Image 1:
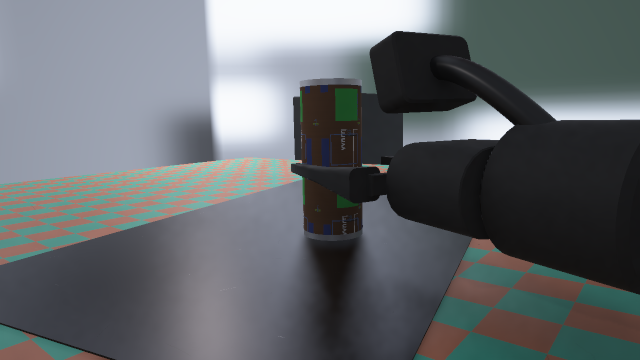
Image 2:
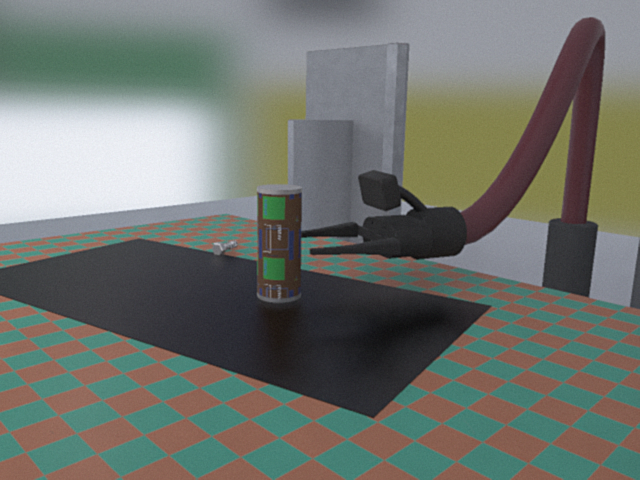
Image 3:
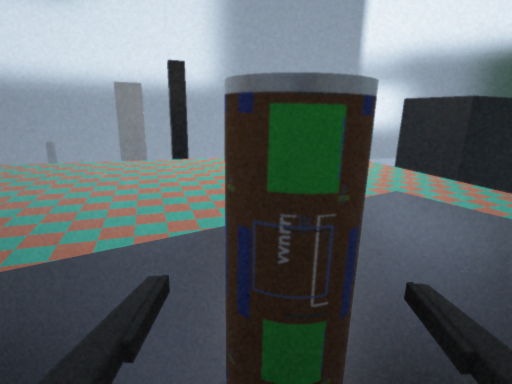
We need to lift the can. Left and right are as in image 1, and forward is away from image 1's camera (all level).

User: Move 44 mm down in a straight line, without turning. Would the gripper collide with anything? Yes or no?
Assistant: Yes
